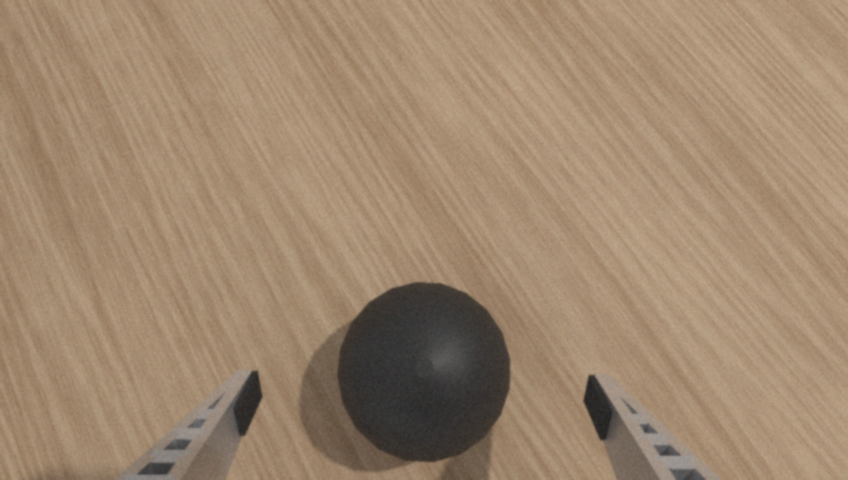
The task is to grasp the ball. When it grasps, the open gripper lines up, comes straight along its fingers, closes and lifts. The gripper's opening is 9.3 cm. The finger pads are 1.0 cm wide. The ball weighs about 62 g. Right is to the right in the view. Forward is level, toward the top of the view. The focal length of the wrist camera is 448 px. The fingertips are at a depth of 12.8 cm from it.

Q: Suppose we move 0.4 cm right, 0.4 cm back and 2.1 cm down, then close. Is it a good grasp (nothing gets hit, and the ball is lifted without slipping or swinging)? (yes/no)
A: yes

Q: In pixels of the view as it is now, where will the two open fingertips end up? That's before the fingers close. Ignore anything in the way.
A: [294, 391] and [576, 395]

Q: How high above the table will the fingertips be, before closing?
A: 3.2 cm

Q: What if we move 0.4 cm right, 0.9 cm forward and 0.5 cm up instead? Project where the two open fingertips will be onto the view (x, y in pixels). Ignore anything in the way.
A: [272, 352] and [602, 355]

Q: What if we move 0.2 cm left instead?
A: [252, 383] and [576, 387]
